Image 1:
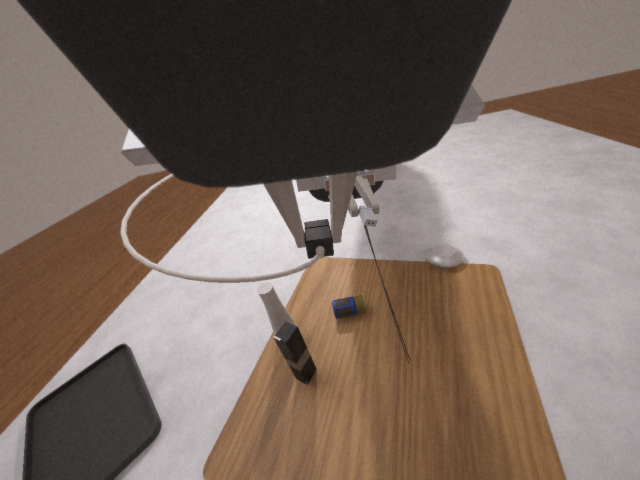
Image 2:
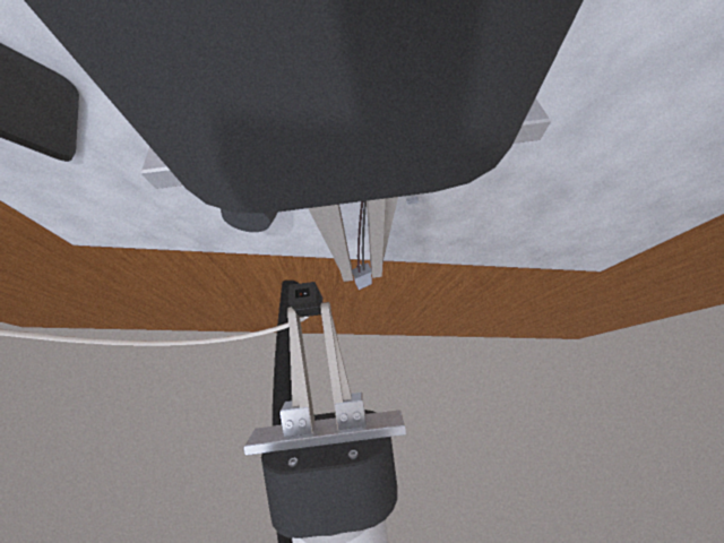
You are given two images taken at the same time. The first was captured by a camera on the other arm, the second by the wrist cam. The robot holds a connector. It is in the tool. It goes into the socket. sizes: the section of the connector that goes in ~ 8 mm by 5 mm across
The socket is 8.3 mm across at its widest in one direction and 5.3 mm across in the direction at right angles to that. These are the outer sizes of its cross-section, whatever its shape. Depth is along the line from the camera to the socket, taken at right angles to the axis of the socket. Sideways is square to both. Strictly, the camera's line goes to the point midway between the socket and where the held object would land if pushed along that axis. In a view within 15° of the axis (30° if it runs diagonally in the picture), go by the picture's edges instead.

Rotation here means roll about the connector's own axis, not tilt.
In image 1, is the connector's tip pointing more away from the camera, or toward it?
Toward
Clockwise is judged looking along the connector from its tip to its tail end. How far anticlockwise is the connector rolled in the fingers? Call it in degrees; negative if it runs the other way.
-18
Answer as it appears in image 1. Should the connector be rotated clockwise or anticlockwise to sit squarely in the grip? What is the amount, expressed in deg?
Anticlockwise, 18°
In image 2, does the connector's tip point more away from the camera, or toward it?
Away
